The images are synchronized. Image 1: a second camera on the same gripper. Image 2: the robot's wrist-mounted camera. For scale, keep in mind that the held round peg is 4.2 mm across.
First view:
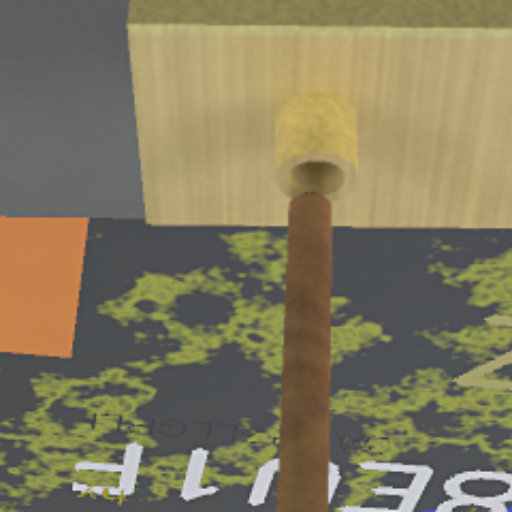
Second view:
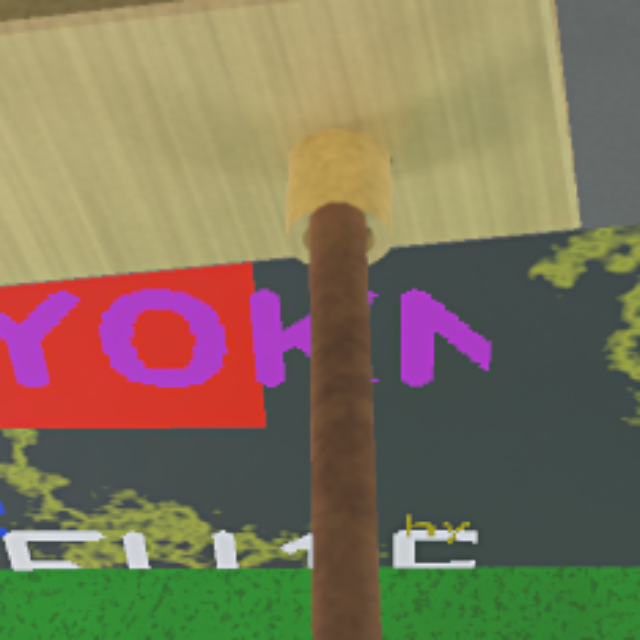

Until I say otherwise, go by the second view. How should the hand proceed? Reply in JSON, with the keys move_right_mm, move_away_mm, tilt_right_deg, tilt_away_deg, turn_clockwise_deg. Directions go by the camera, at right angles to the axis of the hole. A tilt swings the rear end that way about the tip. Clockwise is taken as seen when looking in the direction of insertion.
{"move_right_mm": 0.1, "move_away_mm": 3.5, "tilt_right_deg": -2, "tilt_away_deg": 0, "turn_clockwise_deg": 0}

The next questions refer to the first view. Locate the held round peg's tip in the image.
(310, 201)

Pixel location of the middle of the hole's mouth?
(316, 178)

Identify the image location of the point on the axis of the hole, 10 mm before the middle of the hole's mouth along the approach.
(317, 270)

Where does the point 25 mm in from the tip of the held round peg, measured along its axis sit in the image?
(304, 453)

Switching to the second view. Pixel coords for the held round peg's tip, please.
(337, 213)

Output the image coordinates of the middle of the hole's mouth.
(338, 239)

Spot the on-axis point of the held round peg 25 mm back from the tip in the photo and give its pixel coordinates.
(344, 538)

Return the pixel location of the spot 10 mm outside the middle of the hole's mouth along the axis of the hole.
(337, 357)

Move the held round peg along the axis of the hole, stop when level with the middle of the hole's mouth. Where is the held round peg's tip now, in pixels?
(337, 211)

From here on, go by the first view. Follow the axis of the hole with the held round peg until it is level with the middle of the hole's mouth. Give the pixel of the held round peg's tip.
(310, 199)
